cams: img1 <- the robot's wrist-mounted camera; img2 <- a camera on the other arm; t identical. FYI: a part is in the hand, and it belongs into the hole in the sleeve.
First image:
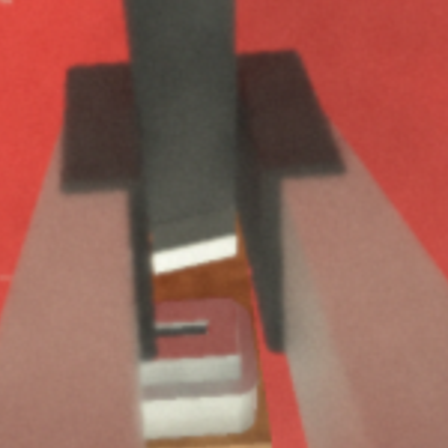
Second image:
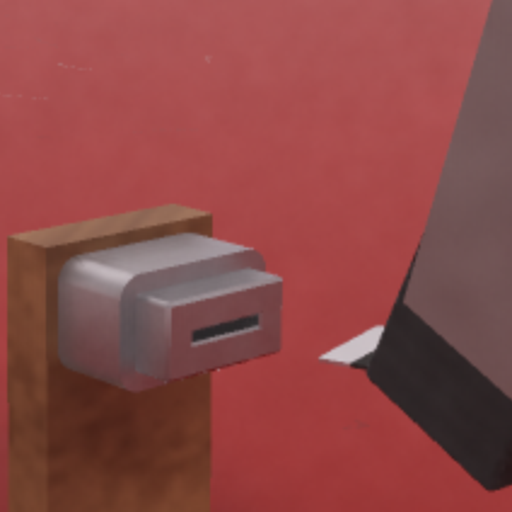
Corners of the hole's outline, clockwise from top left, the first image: [128, 328], [206, 323], [207, 332], [128, 337]
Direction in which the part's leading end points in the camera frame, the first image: [0.10, 0.61, 0.79]
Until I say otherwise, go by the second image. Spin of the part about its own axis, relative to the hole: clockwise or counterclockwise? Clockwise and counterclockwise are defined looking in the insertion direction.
Counterclockwise
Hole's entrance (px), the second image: [227, 329]
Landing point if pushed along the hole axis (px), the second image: [206, 301]
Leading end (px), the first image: [195, 261]
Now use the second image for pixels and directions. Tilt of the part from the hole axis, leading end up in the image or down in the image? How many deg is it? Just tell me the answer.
Down, 6°
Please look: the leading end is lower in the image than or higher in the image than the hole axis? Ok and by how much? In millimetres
Higher, 2 mm
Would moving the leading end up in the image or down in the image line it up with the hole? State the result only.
Down
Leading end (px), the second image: [348, 343]
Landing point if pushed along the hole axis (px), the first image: [196, 356]
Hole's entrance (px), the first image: [167, 330]
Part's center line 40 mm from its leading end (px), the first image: [180, 21]
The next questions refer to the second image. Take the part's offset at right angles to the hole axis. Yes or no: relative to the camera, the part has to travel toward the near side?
No
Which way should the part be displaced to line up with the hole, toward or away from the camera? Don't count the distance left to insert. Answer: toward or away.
away
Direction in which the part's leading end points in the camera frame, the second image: [-0.72, -0.02, 0.70]
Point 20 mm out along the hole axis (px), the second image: [370, 373]
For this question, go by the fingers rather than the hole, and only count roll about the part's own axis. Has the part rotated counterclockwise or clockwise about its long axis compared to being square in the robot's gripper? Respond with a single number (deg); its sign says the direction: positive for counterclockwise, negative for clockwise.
9
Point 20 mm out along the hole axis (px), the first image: [162, 234]
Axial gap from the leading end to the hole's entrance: 20 mm
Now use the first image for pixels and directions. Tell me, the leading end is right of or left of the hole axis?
Right
